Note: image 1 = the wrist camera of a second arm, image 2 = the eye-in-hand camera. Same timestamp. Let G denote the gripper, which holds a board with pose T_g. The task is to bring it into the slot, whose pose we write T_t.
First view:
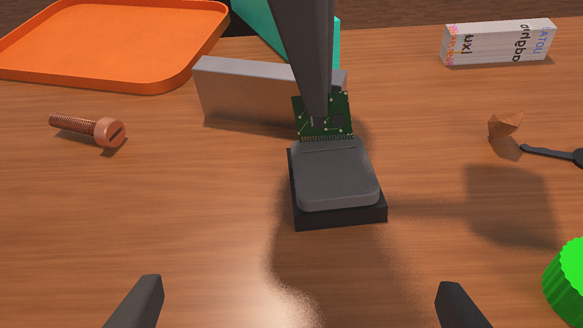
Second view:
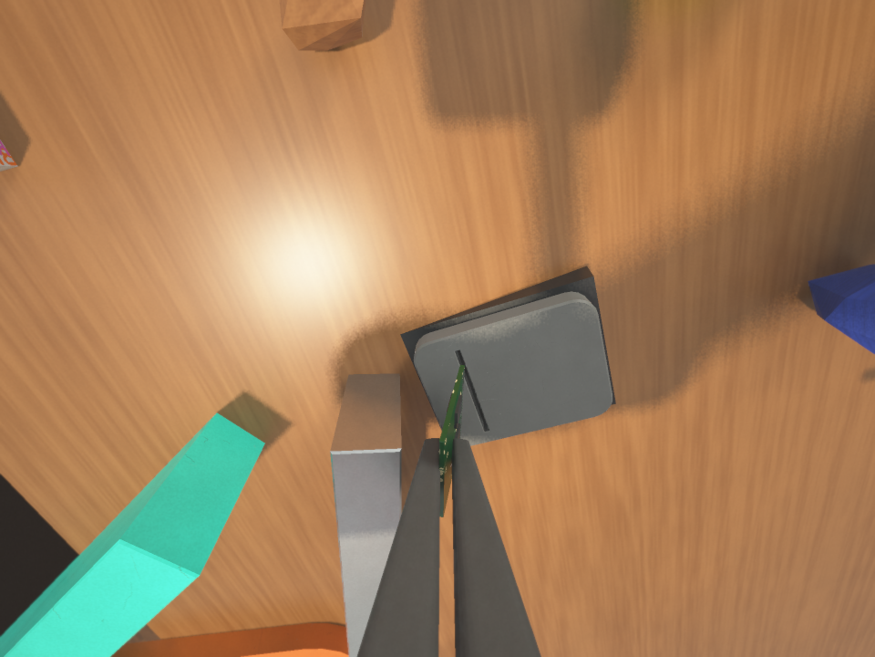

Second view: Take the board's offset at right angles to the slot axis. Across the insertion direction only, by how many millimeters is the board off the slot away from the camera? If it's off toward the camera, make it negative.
+1.4 mm
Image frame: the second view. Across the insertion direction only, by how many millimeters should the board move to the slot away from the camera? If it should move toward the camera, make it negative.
-1.4 mm
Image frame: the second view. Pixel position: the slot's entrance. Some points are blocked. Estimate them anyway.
x=472, y=393
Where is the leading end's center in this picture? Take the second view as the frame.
x=460, y=404
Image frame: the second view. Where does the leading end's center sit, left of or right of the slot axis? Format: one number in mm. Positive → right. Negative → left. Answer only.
-4.9
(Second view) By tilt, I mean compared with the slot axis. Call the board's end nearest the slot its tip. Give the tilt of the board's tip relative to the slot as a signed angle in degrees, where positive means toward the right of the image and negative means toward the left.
+11°
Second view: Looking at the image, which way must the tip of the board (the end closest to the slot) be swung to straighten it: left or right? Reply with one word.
left
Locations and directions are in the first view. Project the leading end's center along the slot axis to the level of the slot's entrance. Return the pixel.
x=326, y=145
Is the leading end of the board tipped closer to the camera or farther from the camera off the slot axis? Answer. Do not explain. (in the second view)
closer
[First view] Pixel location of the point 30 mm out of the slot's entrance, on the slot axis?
x=326, y=112
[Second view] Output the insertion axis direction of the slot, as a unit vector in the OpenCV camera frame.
[0.04, -0.43, 0.90]
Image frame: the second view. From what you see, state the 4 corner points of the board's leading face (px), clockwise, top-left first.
x=460, y=364, x=464, y=365, x=460, y=438, x=456, y=437
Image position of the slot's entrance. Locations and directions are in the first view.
x=327, y=149
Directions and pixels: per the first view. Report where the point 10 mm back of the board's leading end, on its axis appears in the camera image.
x=323, y=126
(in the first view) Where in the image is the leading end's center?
x=326, y=140
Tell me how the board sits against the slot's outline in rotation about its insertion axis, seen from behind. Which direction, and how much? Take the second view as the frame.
Clockwise, 20 degrees
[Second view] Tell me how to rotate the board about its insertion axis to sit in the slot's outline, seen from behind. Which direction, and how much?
Counterclockwise, 20 degrees
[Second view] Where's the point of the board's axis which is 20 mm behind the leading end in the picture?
x=450, y=447
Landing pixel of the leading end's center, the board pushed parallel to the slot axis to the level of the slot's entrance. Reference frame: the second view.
x=460, y=397
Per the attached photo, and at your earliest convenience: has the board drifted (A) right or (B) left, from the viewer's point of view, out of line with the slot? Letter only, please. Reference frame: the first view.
B
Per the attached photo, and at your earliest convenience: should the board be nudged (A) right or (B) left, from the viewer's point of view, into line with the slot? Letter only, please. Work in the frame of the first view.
A
